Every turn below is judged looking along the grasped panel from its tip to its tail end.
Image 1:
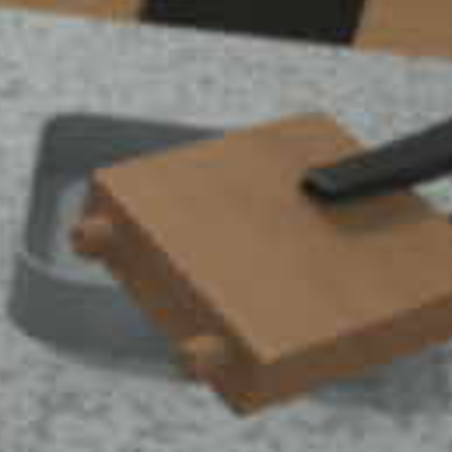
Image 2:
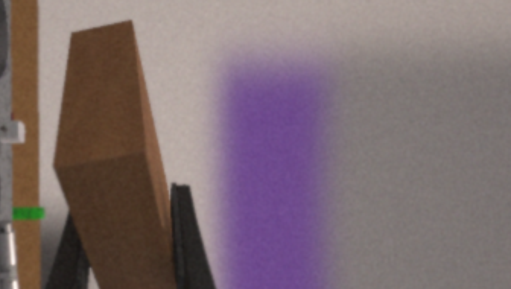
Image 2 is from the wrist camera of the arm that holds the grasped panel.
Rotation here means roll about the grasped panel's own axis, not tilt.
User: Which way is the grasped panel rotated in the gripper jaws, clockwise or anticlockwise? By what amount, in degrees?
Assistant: 11 deg clockwise

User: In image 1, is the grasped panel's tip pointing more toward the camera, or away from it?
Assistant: toward
